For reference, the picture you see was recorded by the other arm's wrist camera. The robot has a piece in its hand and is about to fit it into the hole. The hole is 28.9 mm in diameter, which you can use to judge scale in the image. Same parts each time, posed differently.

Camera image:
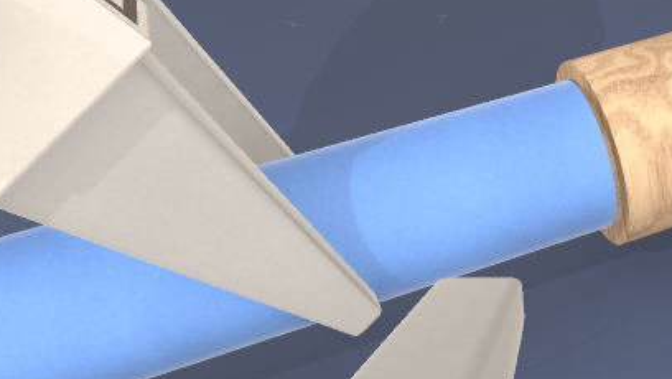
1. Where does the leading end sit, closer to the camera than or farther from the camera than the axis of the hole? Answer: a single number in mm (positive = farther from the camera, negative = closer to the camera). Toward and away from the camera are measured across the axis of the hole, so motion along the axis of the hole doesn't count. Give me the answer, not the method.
-7.7
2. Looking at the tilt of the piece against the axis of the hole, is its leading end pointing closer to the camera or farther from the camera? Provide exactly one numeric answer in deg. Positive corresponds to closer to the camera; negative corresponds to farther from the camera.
1
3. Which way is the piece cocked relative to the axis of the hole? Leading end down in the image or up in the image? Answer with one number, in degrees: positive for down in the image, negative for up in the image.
0
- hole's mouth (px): (590, 153)

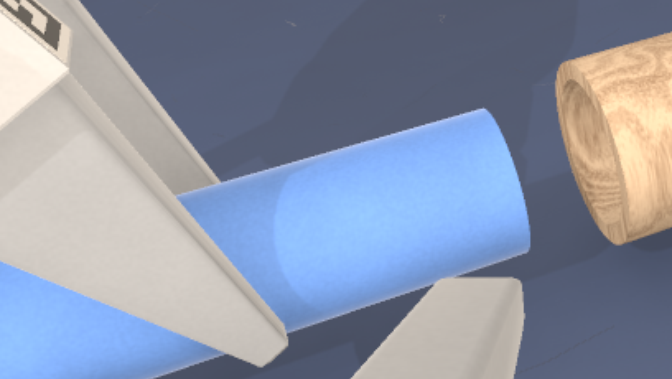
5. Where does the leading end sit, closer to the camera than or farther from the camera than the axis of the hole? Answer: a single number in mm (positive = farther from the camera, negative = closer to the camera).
0.0
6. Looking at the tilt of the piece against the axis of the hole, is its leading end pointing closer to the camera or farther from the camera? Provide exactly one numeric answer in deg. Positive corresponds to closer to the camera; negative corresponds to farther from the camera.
0
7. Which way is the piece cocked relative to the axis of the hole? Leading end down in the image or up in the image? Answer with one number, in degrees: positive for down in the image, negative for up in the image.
0
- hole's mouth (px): (590, 153)

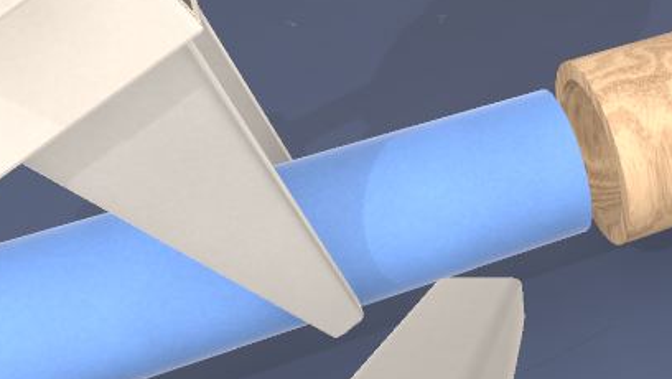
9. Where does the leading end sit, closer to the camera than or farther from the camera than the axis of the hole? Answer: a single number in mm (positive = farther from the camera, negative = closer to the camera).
-0.2
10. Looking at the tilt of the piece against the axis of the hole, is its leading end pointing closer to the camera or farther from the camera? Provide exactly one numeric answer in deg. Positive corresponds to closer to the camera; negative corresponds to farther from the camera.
0
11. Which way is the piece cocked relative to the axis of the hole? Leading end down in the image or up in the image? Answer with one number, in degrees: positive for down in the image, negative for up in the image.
0
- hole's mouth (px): (590, 153)

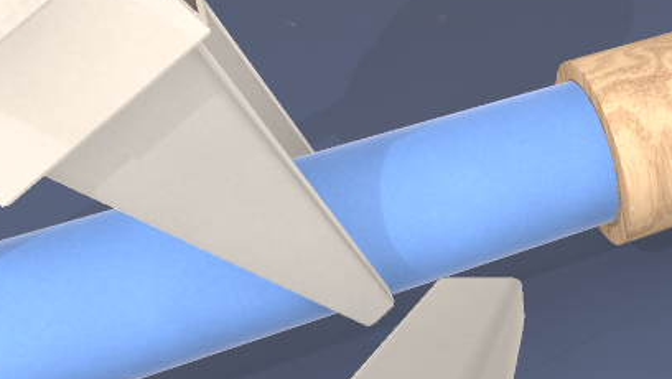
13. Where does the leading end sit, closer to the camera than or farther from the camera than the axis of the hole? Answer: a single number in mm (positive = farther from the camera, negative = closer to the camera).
-0.2
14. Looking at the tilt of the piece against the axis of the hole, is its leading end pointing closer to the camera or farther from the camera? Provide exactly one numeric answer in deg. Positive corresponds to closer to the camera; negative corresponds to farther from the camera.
0
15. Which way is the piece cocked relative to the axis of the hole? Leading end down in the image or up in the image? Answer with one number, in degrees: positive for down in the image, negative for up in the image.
0
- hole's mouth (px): (590, 153)

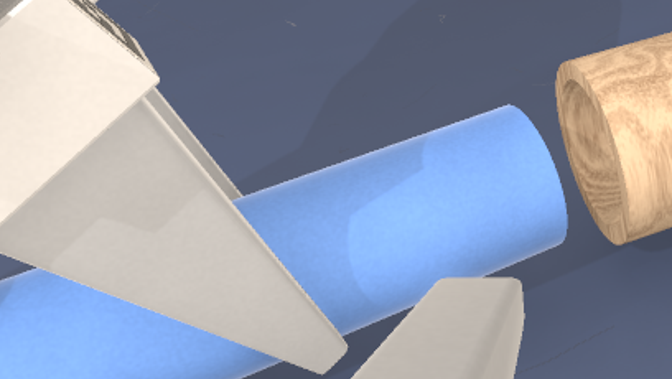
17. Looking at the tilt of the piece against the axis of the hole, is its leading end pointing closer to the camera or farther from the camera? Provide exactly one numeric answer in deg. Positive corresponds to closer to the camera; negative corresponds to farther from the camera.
-7
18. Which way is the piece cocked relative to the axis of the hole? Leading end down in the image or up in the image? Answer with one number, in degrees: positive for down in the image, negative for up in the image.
-4
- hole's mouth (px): (590, 153)

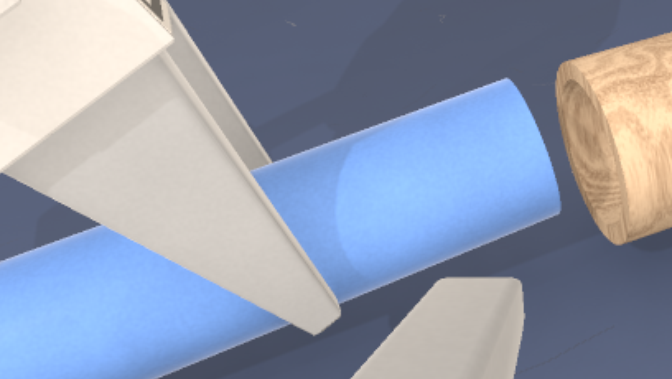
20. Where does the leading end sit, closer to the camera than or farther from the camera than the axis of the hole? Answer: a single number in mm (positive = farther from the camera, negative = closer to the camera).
4.9
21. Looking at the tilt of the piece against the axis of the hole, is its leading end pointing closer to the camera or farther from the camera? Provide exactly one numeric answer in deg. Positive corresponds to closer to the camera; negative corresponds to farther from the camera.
3
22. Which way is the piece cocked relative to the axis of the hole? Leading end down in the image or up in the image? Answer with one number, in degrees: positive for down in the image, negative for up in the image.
-4
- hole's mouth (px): (590, 153)

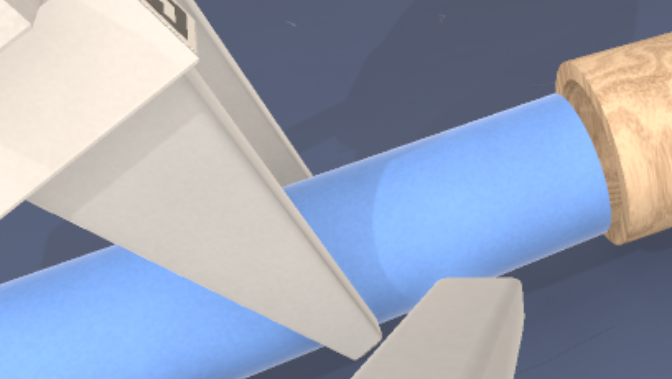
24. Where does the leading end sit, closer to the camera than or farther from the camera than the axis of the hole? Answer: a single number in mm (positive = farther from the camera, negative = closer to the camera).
-2.0
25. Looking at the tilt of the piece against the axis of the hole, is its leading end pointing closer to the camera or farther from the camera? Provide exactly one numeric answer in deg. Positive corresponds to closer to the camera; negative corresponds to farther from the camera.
-1
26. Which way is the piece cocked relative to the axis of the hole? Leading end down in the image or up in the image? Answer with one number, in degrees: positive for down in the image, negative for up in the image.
-3
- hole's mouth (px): (590, 153)

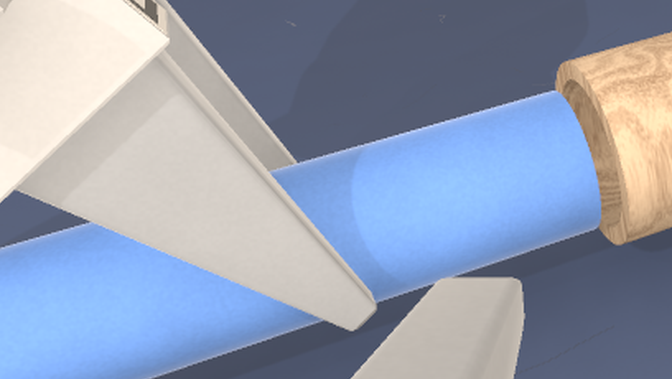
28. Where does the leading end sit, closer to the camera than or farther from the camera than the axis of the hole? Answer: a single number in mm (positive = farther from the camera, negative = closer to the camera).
3.8
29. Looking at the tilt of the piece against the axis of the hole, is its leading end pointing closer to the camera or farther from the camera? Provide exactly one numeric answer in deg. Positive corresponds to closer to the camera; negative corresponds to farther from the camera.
0
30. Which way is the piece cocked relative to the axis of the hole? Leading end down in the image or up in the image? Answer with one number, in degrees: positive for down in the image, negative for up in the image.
0
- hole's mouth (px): (590, 153)
